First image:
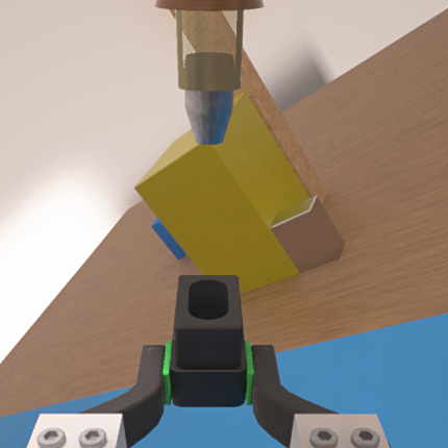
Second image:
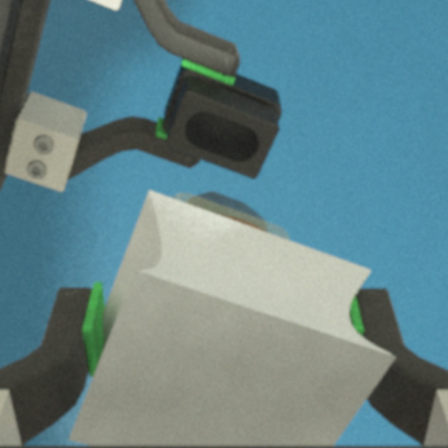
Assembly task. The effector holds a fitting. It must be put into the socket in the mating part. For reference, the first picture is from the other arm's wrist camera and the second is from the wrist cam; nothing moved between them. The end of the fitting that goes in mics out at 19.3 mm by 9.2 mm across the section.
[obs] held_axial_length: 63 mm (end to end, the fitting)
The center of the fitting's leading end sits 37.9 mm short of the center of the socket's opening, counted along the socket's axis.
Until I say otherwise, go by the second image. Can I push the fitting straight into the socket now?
Yes. It's lined up and straight, so guide it straight in.
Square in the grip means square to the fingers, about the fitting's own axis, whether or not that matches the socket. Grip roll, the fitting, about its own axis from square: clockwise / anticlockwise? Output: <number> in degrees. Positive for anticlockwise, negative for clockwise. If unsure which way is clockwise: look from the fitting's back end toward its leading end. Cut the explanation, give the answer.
-22
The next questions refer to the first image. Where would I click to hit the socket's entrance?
(208, 298)
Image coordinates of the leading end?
(209, 137)
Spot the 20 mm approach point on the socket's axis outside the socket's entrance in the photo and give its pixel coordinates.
(208, 221)
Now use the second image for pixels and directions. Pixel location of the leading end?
(224, 207)
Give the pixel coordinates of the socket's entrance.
(222, 137)
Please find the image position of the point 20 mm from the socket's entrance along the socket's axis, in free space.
(223, 171)
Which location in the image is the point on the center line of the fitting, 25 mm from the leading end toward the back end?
(224, 268)
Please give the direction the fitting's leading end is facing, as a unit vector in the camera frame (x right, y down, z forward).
[0.00, -0.61, 0.79]
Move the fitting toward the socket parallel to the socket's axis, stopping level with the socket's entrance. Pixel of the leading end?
(223, 138)
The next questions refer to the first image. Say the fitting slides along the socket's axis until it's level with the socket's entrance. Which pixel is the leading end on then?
(209, 297)
